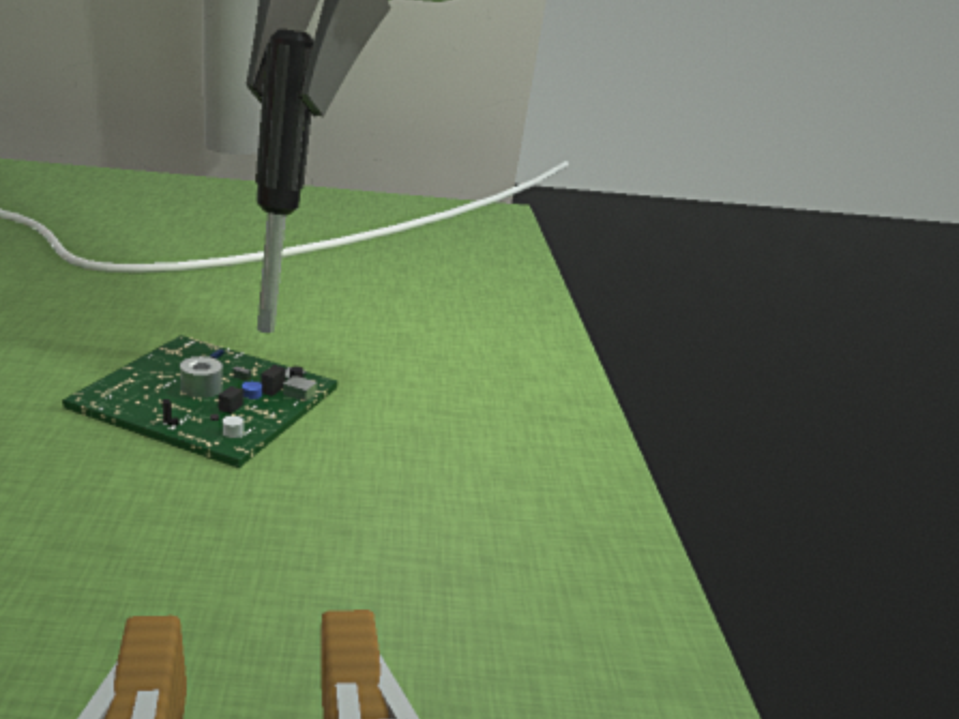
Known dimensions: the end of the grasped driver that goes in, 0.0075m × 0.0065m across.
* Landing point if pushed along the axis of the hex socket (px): x=265, y=335

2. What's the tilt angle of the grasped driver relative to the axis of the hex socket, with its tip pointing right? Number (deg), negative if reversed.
-4

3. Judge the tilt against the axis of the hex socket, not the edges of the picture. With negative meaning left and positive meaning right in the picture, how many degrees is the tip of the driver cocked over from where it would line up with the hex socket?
-4°
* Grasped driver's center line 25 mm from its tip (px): x=271, y=271
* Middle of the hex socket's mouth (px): x=201, y=365

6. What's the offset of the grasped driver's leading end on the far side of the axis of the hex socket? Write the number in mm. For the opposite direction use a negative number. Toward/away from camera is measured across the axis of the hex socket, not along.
30.0

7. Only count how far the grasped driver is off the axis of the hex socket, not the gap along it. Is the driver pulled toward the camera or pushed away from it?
pushed

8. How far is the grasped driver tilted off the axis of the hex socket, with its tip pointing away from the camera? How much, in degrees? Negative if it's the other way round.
-7

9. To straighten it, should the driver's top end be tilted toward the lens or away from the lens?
Toward the lens, 7 degrees.

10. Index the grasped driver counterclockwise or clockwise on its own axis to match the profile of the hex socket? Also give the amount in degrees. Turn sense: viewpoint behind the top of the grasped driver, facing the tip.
Hard to tell from this view: somewhere between 17° clockwise and 39° counterclockwise. I'd look again from closer, or from another side.
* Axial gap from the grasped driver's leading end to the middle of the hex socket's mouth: 2.0 mm
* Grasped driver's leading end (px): x=265, y=331
